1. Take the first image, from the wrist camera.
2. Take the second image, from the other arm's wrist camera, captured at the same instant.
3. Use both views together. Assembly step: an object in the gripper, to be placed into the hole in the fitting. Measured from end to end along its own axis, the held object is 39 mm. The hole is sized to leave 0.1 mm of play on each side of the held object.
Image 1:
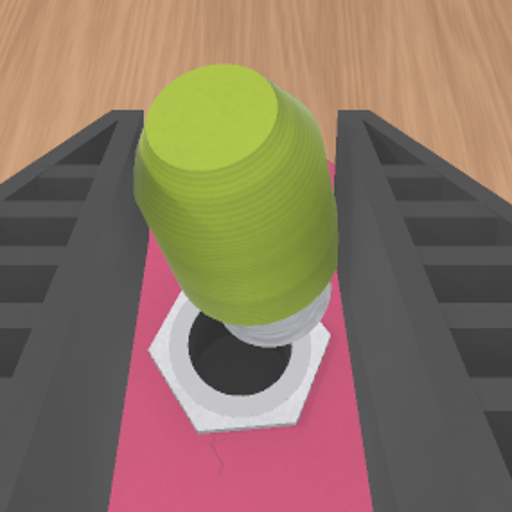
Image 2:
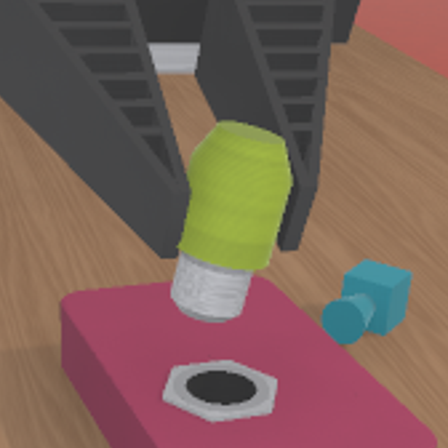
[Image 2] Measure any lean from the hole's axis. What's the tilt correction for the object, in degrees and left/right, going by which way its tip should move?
11° right
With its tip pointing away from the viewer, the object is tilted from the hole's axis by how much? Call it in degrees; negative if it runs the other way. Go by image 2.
-4
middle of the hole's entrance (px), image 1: [240, 342]
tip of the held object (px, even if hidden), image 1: [275, 296]
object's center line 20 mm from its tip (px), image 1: [246, 215]
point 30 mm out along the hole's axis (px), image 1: [240, 232]
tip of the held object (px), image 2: [203, 312]
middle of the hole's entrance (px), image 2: [221, 387]
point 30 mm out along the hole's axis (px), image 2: [231, 259]
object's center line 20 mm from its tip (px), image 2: [227, 222]
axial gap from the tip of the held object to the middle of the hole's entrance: 17.6 mm
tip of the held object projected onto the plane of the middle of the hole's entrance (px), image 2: [198, 385]
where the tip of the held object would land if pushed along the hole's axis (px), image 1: [271, 355]
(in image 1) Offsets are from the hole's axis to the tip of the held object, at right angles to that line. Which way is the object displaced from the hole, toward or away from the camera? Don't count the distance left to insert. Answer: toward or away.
toward
